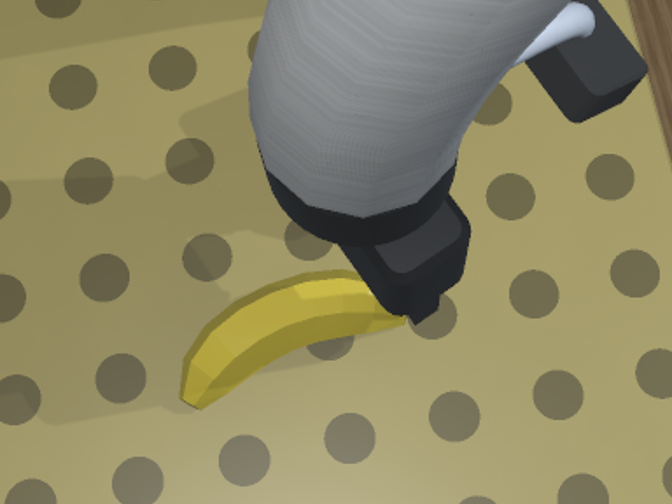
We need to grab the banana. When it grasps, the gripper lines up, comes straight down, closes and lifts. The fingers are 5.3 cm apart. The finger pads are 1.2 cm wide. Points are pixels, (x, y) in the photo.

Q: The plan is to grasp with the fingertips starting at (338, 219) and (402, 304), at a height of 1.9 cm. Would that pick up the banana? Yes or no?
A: No
